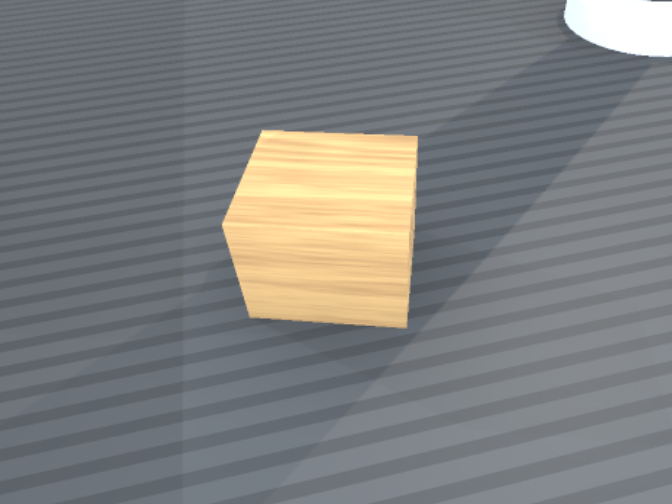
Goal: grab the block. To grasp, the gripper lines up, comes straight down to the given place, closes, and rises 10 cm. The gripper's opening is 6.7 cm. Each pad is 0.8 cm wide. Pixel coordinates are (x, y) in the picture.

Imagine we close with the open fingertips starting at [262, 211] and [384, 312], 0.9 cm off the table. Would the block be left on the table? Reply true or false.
true
